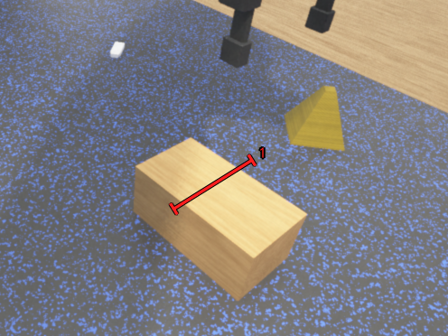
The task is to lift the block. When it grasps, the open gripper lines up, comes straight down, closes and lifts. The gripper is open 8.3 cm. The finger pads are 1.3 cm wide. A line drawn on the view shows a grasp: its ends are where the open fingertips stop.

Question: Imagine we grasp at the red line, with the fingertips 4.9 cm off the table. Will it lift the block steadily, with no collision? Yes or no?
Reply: No
